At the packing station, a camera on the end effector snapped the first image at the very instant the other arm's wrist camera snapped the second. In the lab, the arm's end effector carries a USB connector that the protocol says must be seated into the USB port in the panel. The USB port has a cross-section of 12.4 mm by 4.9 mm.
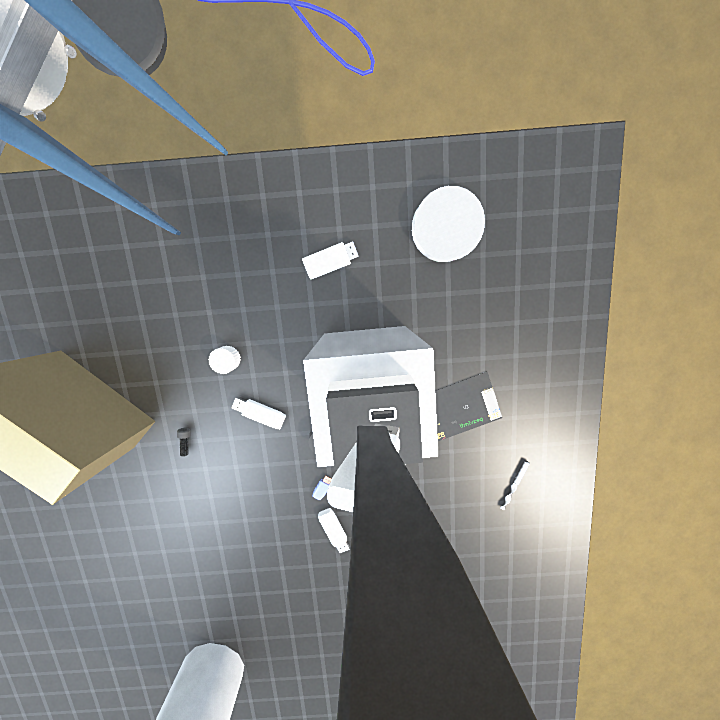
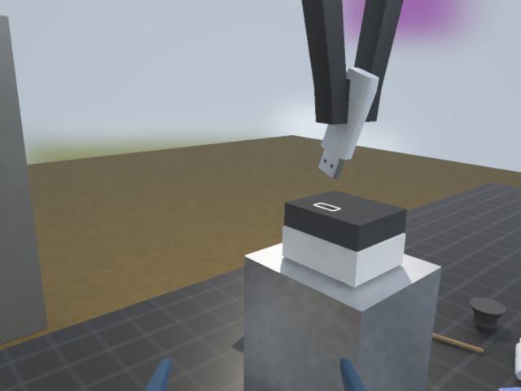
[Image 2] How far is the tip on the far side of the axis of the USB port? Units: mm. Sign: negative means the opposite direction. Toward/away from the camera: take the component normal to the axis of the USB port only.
0.7
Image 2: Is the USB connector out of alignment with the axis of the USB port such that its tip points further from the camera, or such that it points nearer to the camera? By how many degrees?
Further, 11°
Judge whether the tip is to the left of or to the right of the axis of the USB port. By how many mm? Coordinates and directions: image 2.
Left, 0.3 mm
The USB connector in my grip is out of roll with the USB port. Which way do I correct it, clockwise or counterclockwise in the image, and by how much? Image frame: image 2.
Counterclockwise, by 7°.
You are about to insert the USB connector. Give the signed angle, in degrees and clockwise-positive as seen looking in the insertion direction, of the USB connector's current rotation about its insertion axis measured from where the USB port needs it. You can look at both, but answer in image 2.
+7°
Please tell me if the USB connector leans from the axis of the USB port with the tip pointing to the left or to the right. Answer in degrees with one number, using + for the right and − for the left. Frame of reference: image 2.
-15
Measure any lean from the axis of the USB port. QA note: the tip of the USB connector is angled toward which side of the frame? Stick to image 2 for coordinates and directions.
Left
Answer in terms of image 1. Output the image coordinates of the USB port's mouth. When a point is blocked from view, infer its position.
[382, 414]
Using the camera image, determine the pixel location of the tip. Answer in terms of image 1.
[387, 429]
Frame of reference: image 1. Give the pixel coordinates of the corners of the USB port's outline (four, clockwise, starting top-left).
[370, 411], [394, 409], [394, 417], [371, 419]
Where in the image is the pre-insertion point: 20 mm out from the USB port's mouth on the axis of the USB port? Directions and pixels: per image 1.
[385, 430]
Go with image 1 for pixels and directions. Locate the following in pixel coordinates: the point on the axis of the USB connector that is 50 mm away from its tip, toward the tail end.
[352, 494]
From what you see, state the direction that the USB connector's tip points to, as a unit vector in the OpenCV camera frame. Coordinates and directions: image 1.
[0.31, -0.25, 0.92]
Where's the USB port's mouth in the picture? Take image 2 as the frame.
[326, 206]
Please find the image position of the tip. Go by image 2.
[328, 172]
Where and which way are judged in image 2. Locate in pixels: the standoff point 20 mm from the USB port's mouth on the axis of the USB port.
[329, 169]
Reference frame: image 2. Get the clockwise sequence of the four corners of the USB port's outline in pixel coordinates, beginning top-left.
[315, 205], [321, 203], [339, 208], [333, 210]
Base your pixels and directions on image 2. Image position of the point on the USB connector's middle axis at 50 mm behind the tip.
[361, 79]
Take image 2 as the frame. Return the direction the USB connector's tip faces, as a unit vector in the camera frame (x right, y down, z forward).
[-0.24, 0.85, 0.47]
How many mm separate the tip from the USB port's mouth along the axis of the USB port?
18.2 mm
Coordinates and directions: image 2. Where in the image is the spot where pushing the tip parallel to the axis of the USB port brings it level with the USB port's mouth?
[326, 206]
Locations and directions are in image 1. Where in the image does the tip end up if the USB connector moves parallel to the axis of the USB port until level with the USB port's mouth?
[384, 415]
